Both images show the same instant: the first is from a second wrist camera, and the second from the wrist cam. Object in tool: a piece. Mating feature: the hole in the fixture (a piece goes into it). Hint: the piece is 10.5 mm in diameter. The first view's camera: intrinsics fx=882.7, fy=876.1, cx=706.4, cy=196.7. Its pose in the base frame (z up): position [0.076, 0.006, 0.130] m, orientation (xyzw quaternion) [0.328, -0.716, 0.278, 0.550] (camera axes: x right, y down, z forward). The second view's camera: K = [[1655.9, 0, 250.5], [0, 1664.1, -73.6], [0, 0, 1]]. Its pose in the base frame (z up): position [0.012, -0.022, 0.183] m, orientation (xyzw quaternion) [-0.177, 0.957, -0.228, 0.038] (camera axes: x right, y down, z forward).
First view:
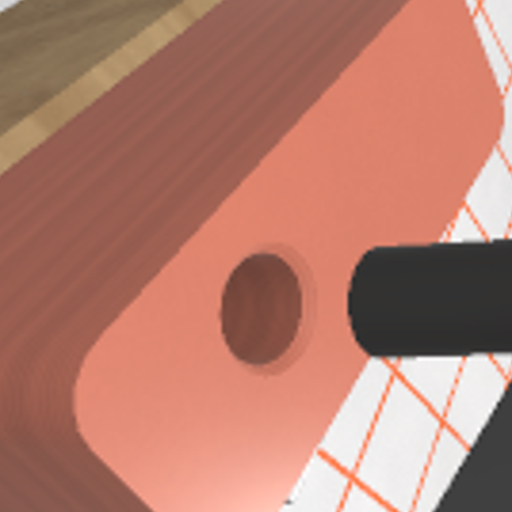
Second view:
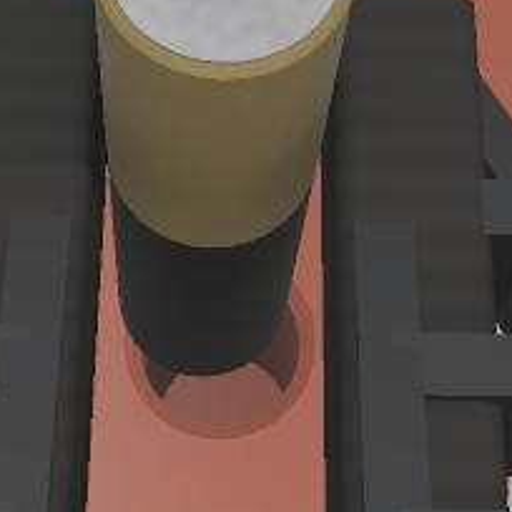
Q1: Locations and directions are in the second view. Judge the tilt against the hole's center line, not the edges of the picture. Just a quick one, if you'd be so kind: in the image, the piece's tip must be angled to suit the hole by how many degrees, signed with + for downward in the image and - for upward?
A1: -3°
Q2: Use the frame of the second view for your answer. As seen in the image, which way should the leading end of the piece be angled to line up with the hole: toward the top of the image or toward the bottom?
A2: top
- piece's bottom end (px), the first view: (377, 302)
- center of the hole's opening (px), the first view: (272, 308)
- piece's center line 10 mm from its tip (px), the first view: (476, 297)
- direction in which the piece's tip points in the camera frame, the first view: [-0.98, 0.06, 0.18]
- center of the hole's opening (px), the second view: (220, 340)
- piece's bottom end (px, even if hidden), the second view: (203, 293)
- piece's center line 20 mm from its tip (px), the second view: (210, 176)
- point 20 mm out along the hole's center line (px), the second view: (216, 262)
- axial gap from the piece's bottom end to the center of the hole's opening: 12.2 mm
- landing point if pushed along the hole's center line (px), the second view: (206, 338)
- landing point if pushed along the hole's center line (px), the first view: (266, 303)
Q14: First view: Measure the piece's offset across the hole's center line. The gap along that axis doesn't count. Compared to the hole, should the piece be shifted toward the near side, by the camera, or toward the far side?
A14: Toward the far side, 0.8 mm.
